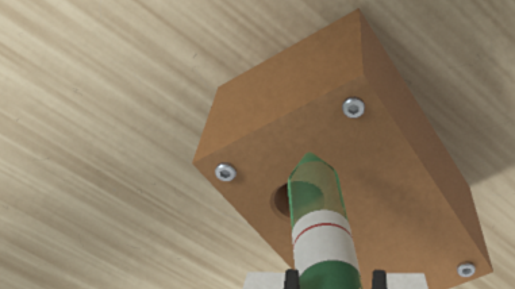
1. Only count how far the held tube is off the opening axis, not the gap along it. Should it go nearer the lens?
No
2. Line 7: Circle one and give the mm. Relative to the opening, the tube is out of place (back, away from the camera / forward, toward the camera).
Forward, toward the camera, 20.1 mm
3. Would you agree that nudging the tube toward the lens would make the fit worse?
Yes
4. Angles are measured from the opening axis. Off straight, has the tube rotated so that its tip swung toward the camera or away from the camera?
Away from the camera
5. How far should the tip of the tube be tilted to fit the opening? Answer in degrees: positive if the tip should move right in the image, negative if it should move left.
+7.1°
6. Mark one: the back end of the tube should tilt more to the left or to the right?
left
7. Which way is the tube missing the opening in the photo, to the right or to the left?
It's missing it to the right.
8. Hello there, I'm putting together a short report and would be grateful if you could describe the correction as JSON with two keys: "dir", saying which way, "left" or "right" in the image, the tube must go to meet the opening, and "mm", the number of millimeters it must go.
{"dir": "left", "mm": 1.4}
